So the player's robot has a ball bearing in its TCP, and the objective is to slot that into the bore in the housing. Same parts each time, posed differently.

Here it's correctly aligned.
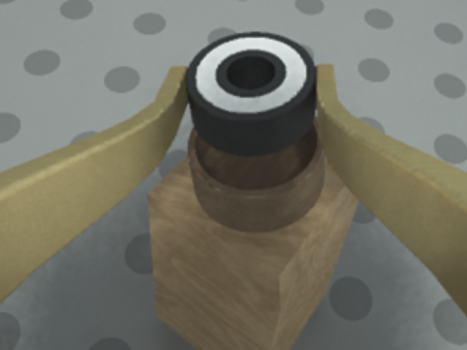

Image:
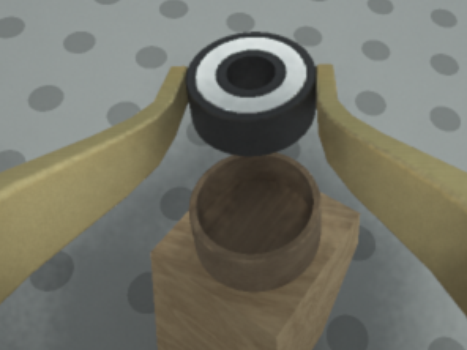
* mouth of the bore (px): (255, 200)
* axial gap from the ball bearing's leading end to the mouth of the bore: 26 mm

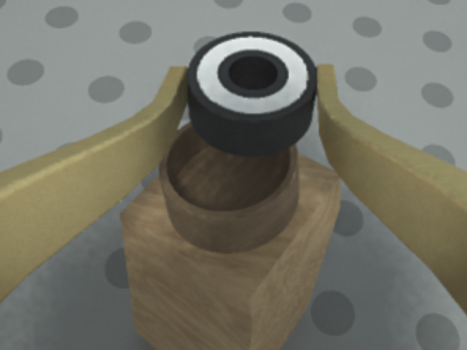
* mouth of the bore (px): (228, 158)
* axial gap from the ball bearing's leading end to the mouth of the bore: 12 mm
